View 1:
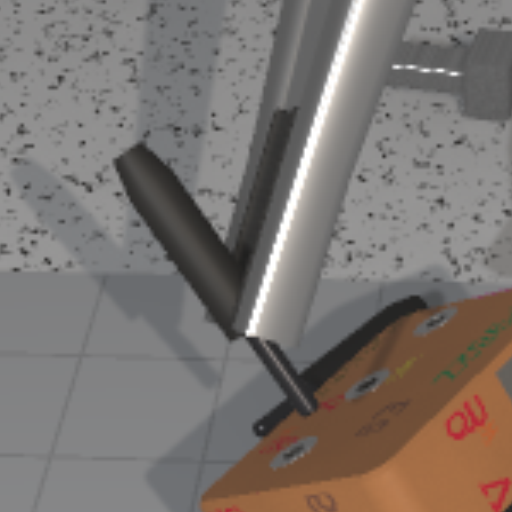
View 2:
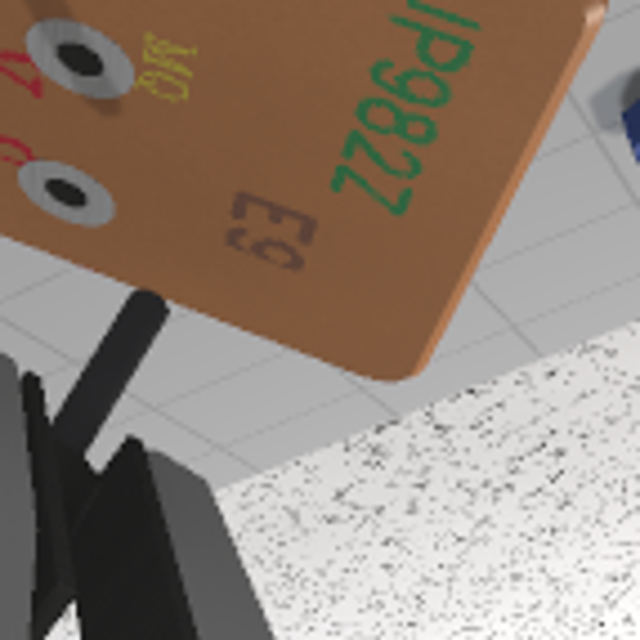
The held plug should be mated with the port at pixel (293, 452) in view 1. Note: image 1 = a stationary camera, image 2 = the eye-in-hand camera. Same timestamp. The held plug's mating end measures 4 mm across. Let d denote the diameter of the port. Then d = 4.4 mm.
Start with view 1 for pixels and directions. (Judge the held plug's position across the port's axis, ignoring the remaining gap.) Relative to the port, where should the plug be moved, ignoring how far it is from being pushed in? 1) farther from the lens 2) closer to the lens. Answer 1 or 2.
1
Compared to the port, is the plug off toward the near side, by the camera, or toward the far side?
Toward the near side, 9.4 mm.
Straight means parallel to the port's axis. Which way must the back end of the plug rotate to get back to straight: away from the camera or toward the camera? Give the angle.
Toward the camera, 6°
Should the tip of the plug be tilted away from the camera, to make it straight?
Yes
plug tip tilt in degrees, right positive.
4
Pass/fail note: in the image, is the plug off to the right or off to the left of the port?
Off to the right
